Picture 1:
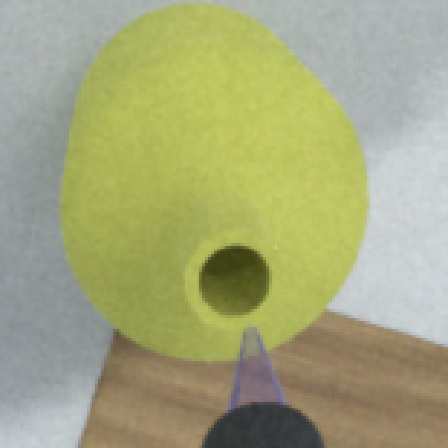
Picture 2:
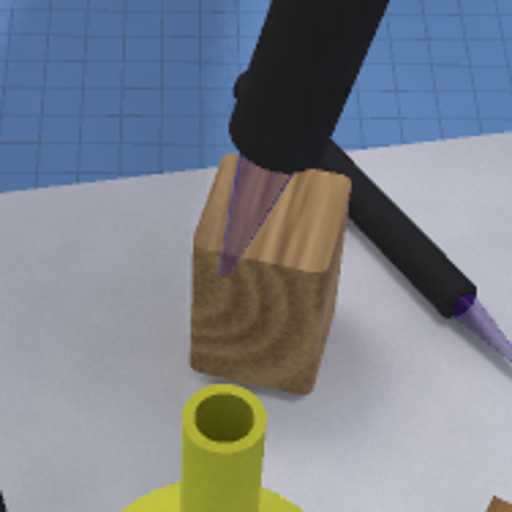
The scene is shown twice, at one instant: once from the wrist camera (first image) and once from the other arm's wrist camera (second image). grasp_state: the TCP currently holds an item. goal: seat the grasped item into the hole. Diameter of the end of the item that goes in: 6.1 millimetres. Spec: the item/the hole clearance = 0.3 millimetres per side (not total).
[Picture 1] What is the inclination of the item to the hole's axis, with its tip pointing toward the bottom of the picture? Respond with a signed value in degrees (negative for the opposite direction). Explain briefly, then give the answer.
Tip at [251, 332]
10 mm back along its center line: [255, 388]
If it were straight, that would be at [259, 362]
The difference has a component of 26.3 px toward the bottom of the picture
At about 12.89 px/mm, that's 26.3 / 12.89 = 2.0 mm
Its tail end leans asin(2.0 / 10) = 12° that way, so its tip points toward the top of the picture
Answer: -12
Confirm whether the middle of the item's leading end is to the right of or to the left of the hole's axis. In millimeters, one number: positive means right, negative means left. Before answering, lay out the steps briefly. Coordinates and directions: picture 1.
Tip at [251, 332], hole at [234, 281]
Gap along the axis ≈ 24.7 mm
Pushed straight in, it lands at [233, 272]
Its miss has a component of 1.6 px left
Scale that way ≈ 10.7 px/mm
Offset = 1.6 / 10.7 = 0.1 mm
Answer: -0.1
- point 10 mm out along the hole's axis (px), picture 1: [241, 304]
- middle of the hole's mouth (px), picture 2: [224, 417]
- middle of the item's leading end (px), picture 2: [223, 273]
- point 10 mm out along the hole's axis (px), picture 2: [227, 363]
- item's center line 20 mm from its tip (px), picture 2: [274, 143]
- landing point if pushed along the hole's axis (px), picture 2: [216, 417]
